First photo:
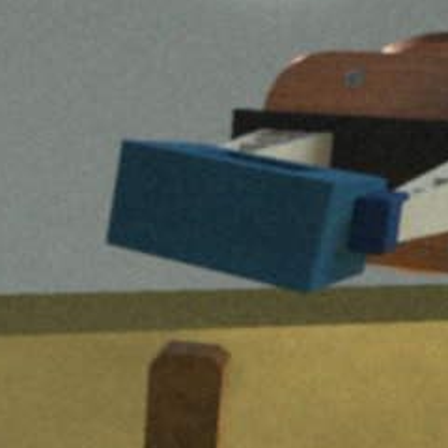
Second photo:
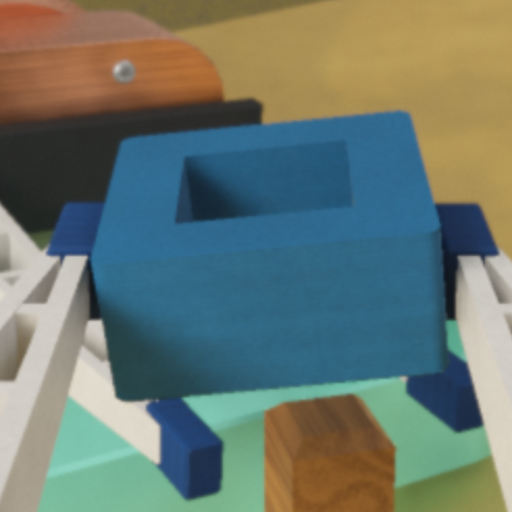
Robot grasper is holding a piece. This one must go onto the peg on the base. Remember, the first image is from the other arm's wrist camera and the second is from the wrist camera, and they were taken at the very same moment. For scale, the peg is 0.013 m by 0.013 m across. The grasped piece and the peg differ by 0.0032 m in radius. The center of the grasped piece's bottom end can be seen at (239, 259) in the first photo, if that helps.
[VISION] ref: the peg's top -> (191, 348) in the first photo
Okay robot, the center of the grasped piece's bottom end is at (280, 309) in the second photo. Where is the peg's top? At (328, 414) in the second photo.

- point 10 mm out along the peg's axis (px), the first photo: (195, 292)
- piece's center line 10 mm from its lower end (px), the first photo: (251, 200)
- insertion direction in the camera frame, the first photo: [-0.03, 0.93, 0.37]
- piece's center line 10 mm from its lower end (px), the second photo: (271, 232)
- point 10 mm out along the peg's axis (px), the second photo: (329, 340)
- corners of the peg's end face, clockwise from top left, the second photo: (283, 402), (352, 393), (375, 426), (304, 436)
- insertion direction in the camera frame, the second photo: [0.00, 0.94, 0.34]
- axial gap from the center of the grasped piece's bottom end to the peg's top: 15.9 mm
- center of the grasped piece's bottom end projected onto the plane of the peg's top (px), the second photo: (279, 430)
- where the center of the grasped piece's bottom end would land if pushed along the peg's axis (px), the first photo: (231, 348)
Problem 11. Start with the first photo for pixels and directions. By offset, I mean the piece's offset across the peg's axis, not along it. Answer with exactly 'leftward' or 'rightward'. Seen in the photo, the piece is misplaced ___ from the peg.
rightward
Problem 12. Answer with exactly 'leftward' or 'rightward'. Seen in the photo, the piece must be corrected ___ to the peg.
leftward
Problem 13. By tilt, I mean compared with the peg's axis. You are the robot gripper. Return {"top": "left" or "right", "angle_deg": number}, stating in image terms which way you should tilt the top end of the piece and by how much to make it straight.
{"top": "left", "angle_deg": 7}
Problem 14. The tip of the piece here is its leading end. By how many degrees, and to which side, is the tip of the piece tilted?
7° to the left
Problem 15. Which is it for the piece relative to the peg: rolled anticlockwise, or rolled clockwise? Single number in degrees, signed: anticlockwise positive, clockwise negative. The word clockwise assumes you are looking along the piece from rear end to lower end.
-15
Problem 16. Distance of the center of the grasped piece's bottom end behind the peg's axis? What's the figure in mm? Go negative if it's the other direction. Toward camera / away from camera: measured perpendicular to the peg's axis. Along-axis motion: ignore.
1.6
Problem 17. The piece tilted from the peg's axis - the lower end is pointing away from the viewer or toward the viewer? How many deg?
toward, 1°
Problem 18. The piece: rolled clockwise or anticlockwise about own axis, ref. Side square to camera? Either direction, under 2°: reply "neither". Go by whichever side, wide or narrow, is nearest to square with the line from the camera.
clockwise
